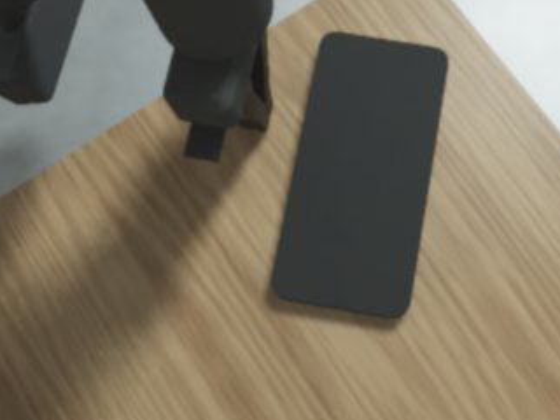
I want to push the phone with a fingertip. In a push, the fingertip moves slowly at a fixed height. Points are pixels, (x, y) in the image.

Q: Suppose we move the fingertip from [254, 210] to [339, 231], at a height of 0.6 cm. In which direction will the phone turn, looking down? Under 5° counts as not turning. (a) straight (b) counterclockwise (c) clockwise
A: b
